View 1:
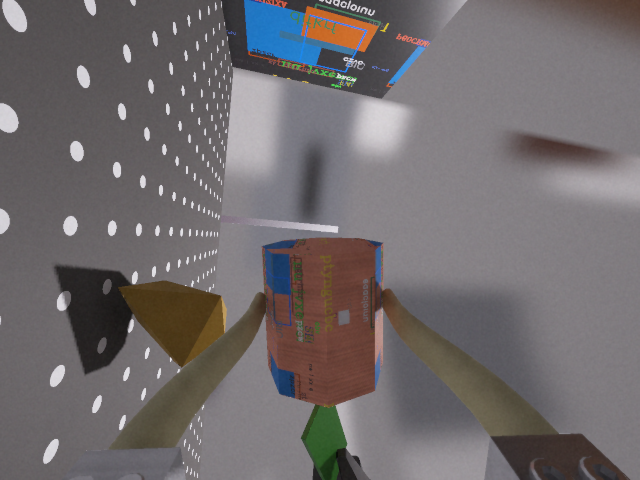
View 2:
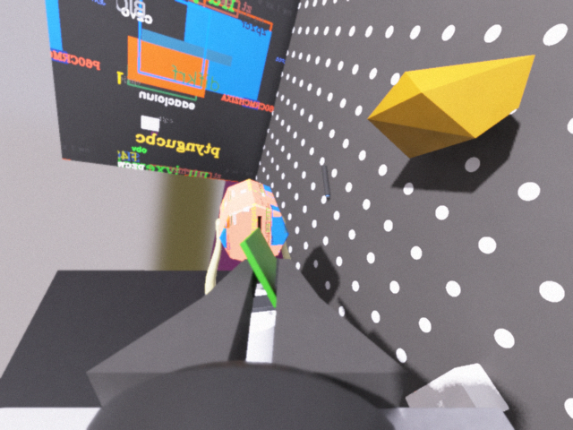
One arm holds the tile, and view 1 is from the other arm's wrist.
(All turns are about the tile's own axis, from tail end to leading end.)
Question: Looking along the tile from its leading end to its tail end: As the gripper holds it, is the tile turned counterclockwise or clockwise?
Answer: Clockwise
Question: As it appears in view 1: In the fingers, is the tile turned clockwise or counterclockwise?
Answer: Clockwise
